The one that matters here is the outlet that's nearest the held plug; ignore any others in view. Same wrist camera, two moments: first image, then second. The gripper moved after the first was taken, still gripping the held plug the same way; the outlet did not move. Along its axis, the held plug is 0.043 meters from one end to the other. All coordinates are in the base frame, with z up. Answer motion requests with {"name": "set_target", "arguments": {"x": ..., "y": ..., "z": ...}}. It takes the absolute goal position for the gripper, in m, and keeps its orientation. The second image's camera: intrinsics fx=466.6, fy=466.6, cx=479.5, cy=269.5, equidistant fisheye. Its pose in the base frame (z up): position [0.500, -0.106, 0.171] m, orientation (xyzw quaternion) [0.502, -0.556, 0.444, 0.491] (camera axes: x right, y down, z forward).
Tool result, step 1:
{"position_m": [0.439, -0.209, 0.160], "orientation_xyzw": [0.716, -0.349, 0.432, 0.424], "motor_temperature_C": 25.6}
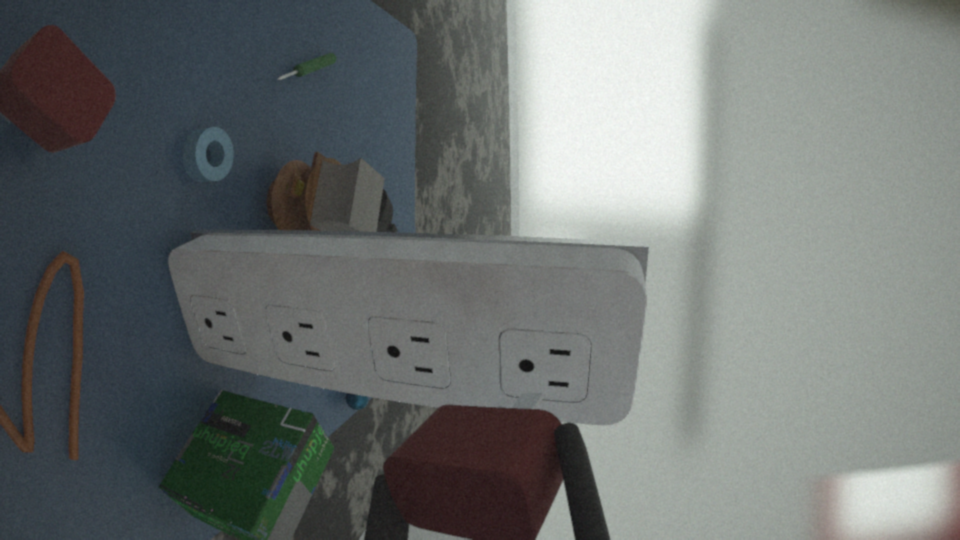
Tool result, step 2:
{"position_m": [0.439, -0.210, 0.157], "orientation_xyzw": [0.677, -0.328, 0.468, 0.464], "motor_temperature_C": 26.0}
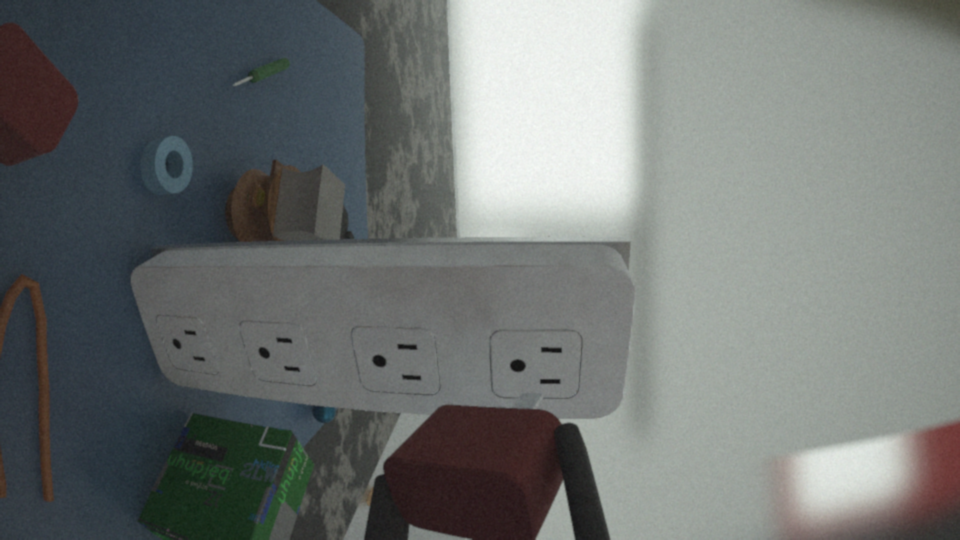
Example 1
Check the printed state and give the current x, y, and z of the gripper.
[0.439, -0.210, 0.157]

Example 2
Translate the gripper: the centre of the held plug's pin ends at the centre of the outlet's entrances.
{"name": "set_target", "arguments": {"x": 0.448, "y": -0.229, "z": 0.161}}

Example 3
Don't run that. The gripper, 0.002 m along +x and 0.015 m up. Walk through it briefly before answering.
Now at [0.439, -0.210, 0.157]
Move by [0.002, 0.000, 0.015]
x: 0.439 + 0.002 = 0.441
y: -0.210 + 0.000 = -0.210
z: 0.157 + 0.015 = 0.172
=> {"name": "set_target", "arguments": {"x": 0.441, "y": -0.210, "z": 0.172}}

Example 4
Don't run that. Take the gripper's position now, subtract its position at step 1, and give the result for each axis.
[0.000, -0.001, -0.003]
